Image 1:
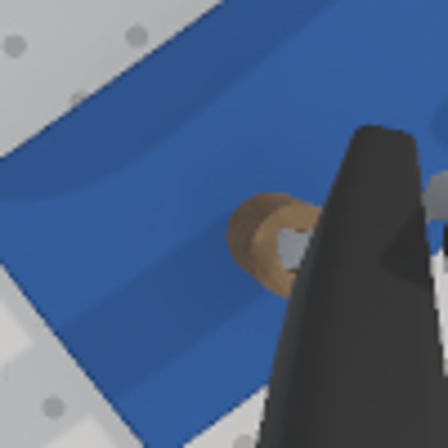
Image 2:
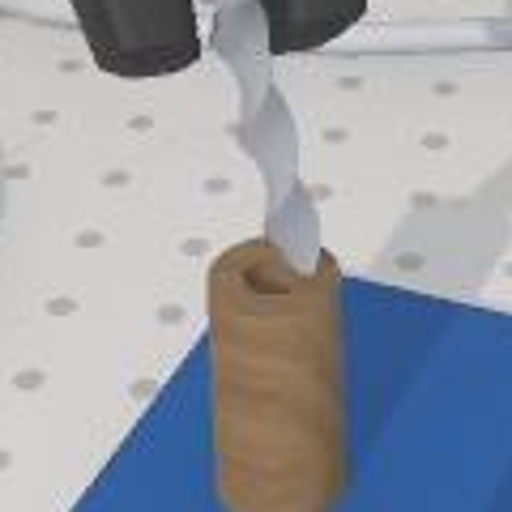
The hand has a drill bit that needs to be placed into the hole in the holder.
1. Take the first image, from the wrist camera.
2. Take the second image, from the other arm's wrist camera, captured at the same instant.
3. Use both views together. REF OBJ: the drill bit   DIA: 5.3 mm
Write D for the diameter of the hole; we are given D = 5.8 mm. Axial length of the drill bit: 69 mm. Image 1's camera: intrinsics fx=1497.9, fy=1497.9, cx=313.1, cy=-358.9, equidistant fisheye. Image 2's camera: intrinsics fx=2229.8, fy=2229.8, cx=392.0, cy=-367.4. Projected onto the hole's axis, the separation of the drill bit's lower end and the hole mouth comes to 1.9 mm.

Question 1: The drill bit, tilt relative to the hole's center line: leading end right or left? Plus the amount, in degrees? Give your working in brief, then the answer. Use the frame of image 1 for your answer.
Leading end at (286, 248)
30 mm back along its center line: (406, 210)
If it were straight, that would be at (334, 276)
The difference has a component of 75.7 px right
At about 9.13 px/mm, that's 75.7 / 9.13 = 8.3 mm
Its tail end leans asin(8.3 / 30) = 16° that way, so its leading end points left
Final answer: left, 16 deg
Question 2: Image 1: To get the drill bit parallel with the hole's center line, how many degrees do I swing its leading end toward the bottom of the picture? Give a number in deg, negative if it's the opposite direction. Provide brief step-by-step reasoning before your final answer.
Leading end at (286, 248)
30 mm back along its center line: (406, 210)
If it were straight, that would be at (334, 276)
The difference has a component of 62.5 px toward the top of the picture
At about 9.07 px/mm, that's 62.5 / 9.07 = 6.9 mm
Its tail end leans asin(6.9 / 30) = 13° that way, so its leading end points toward the bottom of the picture
Final answer: -13
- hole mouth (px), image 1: (301, 252)
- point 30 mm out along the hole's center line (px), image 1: (351, 280)
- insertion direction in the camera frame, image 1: [-0.19, 0.29, 0.94]
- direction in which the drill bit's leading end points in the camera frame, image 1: [-0.45, 0.48, 0.76]
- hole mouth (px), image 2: (273, 275)
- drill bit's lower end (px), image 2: (298, 254)
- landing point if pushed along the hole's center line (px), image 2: (298, 271)
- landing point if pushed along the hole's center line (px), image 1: (283, 247)
